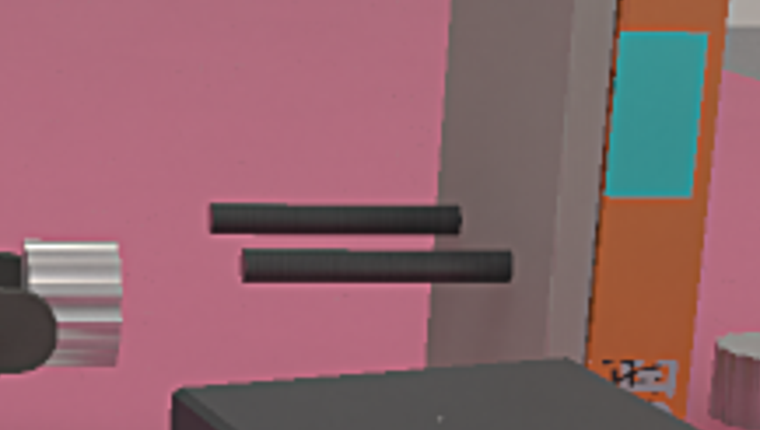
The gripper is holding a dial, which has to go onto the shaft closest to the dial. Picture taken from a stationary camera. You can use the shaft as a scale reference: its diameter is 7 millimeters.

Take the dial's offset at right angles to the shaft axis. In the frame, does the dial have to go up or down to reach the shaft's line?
It has to go up in the frame.
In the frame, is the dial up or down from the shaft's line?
It's down from the line in the frame.
